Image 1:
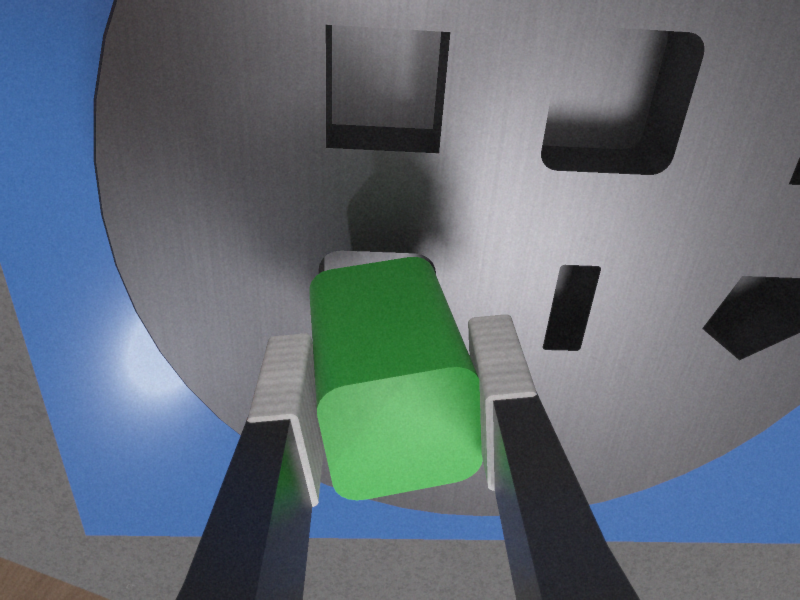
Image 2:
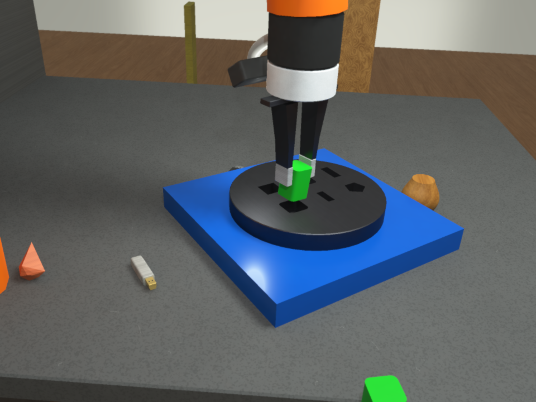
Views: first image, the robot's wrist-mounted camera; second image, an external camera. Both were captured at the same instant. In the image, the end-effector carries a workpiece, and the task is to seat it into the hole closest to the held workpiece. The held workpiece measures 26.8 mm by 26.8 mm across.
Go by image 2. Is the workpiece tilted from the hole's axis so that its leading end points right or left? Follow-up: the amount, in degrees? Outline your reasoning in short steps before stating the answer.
Leading end at [292, 195]
30 mm back along its center line: [296, 171]
If it were straight, that would be at [293, 171]
The difference has a component of 2.8 px right
At about 0.88 px/mm, that's 2.8 / 0.88 = 3.2 mm
Its rear end leans asin(3.2 / 30) = 6° that way, so its leading end points left
Answer: left, 6°
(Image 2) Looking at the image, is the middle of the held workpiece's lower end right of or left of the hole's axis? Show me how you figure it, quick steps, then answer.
Leading end at [292, 195], hole at [293, 205]
Gap along the axis ≈ 12.2 mm
Pushed straight in, it lands at [291, 204]
Its miss has a component of 2.1 px left
Scale that way ≈ 0.86 px/mm
Offset = 2.1 / 0.86 = 2.4 mm
Answer: left
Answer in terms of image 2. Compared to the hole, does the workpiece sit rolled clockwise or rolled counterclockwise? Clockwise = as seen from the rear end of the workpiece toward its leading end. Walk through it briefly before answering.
Across its leading end, its midline runs from [284, 190] to [300, 199]
Matched to the hole, that would run from [285, 190] to [298, 200]
So it's rolled about 9° counterclockwise
Answer: counterclockwise
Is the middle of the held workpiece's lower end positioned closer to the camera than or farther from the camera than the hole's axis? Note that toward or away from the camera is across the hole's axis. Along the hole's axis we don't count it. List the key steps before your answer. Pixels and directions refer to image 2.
Image 2: leading end at [292, 195], hole at [293, 205]
Image 1: leading end at [376, 316], hole at [376, 303]
Let g be the gap along the axis, d the offset away from image 2's camera, and s the offset to the right in image 2
s ≈ -2.5 mm
In image 2 it looks 12.3 mm out along the axis: 0.87 g + 0.49 d = 12.3
In image 1 it looks 2.9 mm out along the axis: 0.52 g - 0.66 d + 0.54 s = 2.9
Solving: g = 12.3 mm, d = 3.3 mm
Answer: farther
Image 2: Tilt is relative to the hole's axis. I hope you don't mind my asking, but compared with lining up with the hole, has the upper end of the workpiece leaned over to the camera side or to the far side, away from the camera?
Far side
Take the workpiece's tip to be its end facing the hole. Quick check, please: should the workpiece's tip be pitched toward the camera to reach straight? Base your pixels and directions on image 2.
No
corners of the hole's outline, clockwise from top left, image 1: [318, 249], [438, 254], [428, 351], [319, 347]
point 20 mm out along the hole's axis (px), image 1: [375, 352]
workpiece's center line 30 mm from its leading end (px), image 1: [398, 408]
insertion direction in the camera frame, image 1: [-0.03, -0.52, 0.85]
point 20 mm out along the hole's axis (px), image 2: [294, 190]
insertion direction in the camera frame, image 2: [-0.04, 0.87, 0.49]
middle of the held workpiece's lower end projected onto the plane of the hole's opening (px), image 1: [377, 288]
